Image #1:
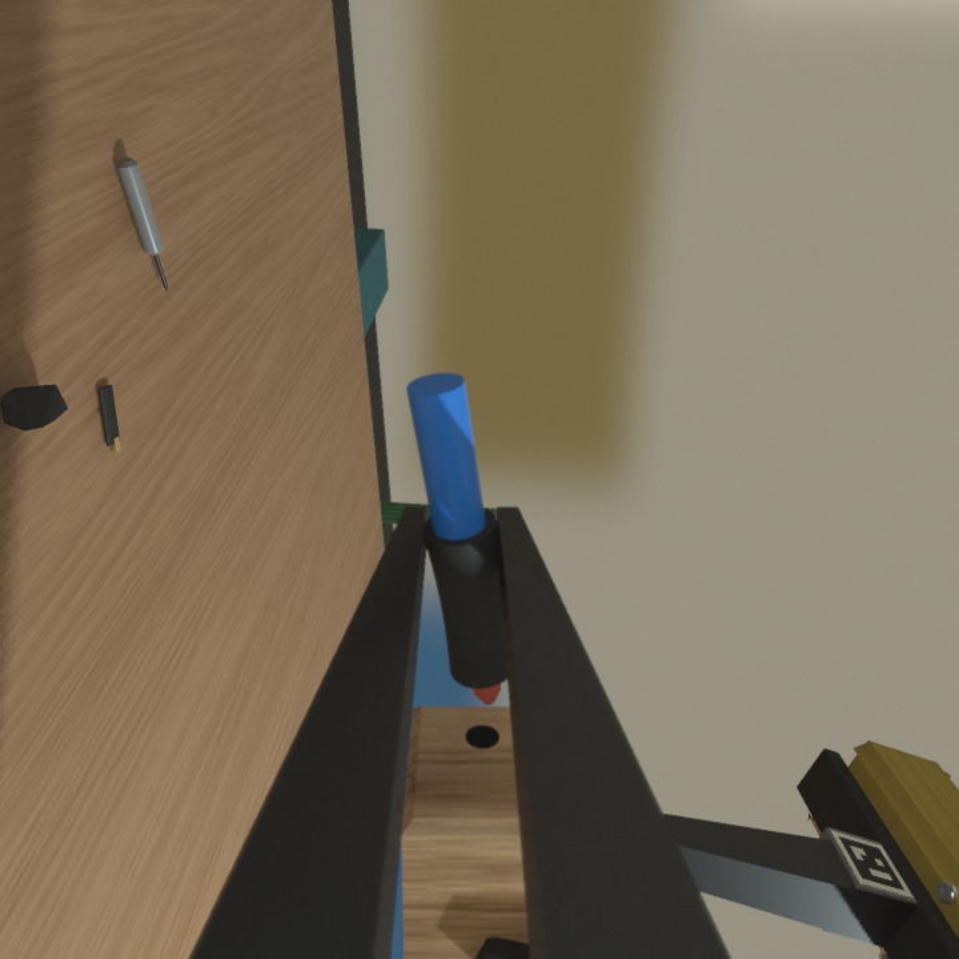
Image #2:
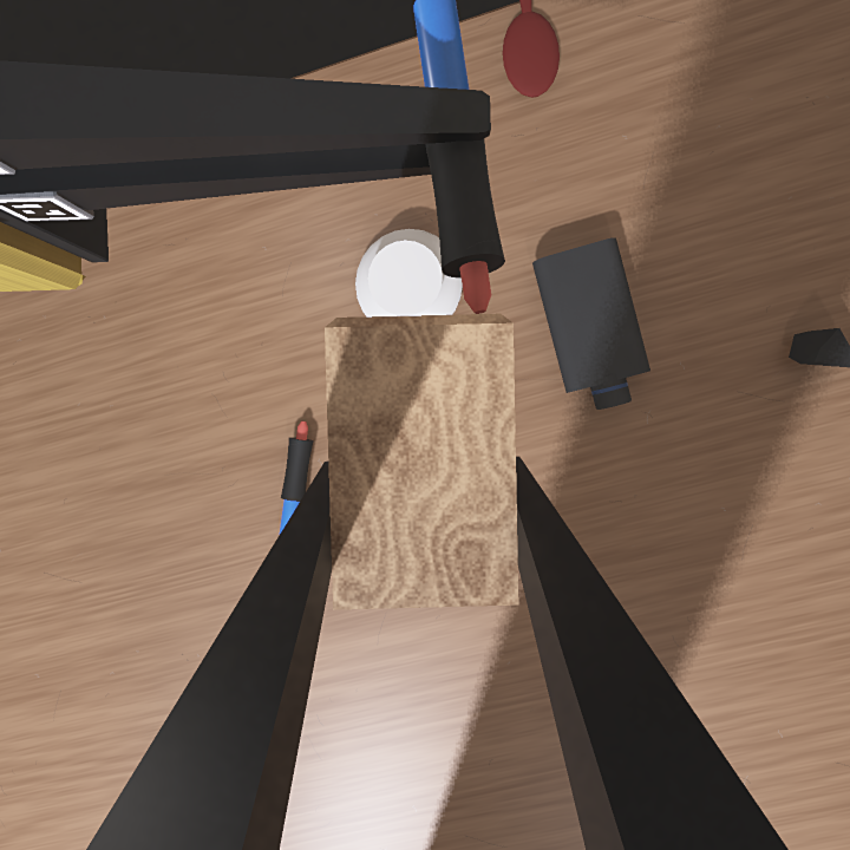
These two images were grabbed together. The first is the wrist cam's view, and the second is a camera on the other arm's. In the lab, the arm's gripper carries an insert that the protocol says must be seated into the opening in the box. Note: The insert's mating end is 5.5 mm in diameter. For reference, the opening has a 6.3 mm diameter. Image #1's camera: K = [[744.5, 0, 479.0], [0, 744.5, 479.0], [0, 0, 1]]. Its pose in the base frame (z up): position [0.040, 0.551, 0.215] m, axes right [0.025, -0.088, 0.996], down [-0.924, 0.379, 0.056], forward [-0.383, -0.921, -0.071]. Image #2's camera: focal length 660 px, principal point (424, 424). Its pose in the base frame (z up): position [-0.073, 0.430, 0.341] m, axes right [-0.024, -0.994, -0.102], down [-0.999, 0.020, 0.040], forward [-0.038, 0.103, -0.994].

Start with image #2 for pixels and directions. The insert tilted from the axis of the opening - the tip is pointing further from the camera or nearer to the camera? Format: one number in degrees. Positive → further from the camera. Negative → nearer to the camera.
-9
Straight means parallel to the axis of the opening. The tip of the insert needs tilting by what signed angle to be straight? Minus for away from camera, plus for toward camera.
-9°
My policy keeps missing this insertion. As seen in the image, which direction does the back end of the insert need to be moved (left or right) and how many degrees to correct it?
Right, 7 degrees
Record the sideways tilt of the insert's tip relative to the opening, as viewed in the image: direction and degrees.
Right, 7°
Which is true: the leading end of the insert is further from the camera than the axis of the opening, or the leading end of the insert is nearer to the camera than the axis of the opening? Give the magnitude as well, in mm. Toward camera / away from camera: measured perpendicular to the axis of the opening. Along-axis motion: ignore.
0.9 mm nearer
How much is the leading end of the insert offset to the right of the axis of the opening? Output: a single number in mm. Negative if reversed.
6.9
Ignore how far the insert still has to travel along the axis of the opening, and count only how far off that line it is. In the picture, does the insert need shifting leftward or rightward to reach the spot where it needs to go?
It needs shifting leftward.
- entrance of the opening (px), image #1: (482, 736)
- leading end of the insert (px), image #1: (489, 700)
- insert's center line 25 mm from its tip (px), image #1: (471, 599)
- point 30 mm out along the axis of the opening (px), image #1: (487, 599)
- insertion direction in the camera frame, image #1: [-0.03, 0.92, 0.38]
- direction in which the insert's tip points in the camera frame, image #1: [0.13, 0.87, 0.48]
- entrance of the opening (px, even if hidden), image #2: (445, 328)
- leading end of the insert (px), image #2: (480, 311)
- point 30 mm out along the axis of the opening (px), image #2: (442, 176)
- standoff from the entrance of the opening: 2.9 mm
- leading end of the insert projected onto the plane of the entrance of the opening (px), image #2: (480, 326)
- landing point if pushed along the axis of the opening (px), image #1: (488, 712)
